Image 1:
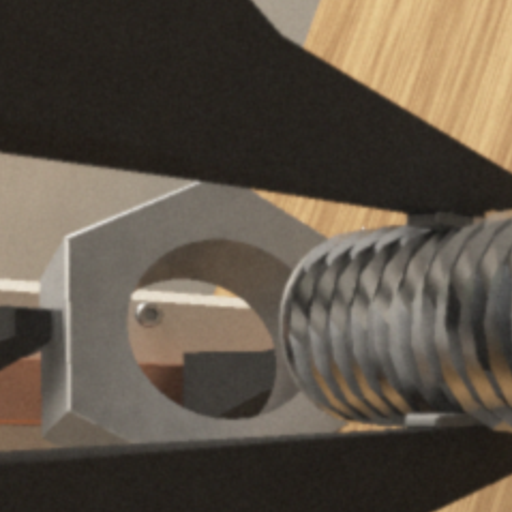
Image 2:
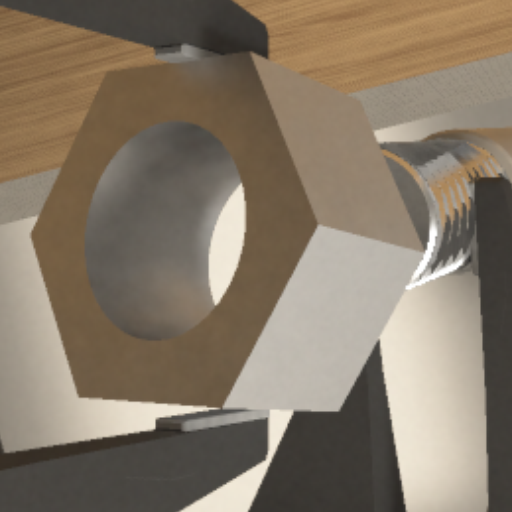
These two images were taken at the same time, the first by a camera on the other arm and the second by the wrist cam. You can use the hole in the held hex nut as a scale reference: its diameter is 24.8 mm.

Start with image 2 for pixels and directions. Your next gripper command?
Swing the held hex nut's tail end 17 deg down in the image and 8 deg towards the camera, pivoting on its leading end. Move the held hex nut 1.8 mm up in the image. Then guide it straight on.

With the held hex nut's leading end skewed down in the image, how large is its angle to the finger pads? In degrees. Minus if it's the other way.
7
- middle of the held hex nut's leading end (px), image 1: (229, 328)
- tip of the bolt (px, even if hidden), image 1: (362, 328)
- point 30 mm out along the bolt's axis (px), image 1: (227, 335)
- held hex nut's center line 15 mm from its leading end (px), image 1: (200, 353)
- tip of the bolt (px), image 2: (363, 223)
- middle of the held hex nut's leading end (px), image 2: (280, 256)
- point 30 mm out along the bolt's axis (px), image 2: (261, 245)
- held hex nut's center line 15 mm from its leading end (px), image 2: (196, 237)
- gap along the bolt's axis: 26.8 mm
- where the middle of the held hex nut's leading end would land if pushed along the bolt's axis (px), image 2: (368, 234)
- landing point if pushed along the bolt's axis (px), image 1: (350, 321)

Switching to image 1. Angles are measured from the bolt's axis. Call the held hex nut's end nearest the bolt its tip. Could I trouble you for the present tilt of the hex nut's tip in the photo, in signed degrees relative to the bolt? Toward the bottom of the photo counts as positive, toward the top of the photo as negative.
-13°

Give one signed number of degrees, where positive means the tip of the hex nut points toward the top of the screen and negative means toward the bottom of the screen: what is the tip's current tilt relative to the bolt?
13
